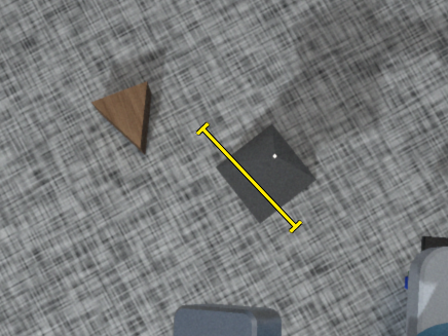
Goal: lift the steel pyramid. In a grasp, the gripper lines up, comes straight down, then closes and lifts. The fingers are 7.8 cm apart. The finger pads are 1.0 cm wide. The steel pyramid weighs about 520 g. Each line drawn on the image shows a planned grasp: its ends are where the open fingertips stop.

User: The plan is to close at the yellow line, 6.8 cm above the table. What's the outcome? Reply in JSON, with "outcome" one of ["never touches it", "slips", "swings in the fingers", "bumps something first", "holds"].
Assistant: {"outcome": "never touches it"}
